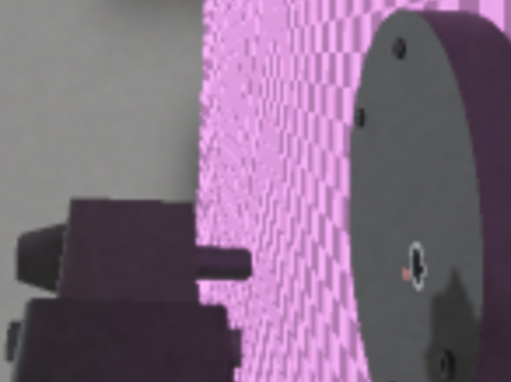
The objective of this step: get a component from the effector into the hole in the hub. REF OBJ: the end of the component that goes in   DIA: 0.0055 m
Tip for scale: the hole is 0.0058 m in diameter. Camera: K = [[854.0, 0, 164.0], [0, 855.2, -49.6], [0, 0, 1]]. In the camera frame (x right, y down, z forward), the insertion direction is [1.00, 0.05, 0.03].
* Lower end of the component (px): (251, 264)
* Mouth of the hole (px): (417, 265)
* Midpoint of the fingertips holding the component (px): (130, 247)
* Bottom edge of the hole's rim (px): (418, 284)
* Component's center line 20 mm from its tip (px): (133, 260)
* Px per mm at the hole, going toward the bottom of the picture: 6.3
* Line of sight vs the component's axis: 83°
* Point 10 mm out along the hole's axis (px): (359, 263)
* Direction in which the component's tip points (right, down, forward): [1.00, 0.04, 0.02]
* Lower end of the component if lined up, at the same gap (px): (251, 259)
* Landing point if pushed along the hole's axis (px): (418, 270)
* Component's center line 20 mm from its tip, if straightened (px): (133, 260)
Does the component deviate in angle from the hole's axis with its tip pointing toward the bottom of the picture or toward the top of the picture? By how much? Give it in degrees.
0°
